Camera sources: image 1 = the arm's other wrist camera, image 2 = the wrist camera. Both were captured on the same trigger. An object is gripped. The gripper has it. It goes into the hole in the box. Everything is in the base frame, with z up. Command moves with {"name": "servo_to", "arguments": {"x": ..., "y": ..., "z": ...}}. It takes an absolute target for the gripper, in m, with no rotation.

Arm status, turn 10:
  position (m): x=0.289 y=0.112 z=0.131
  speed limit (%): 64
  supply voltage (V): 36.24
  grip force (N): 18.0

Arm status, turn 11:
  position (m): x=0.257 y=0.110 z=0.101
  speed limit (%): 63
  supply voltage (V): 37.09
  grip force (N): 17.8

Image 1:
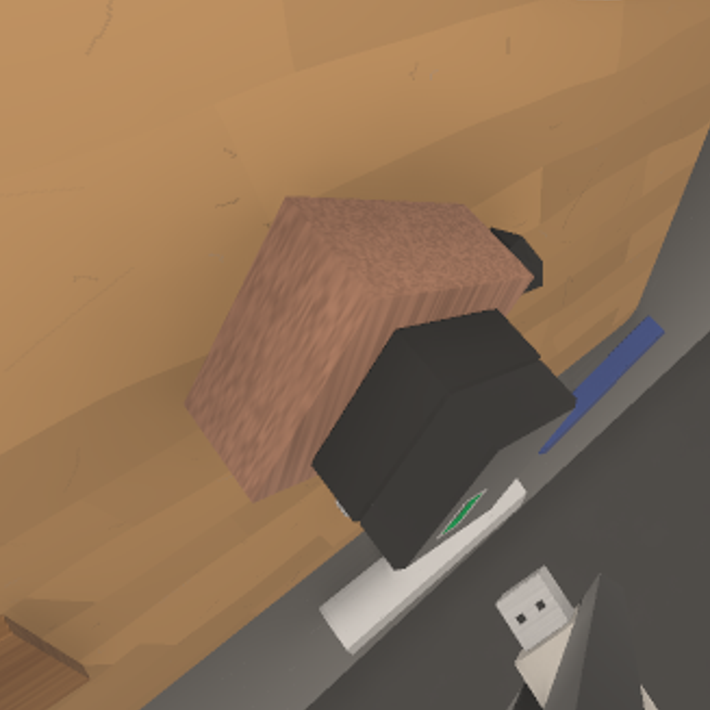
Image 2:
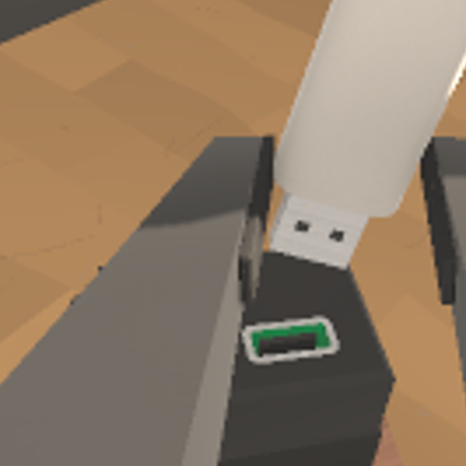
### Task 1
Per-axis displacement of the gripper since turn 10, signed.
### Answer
x=-0.032 y=-0.002 z=-0.030
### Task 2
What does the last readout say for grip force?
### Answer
17.8 N
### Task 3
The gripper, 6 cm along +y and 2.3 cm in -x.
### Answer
{"name": "servo_to", "arguments": {"x": 0.234, "y": 0.170, "z": 0.101}}
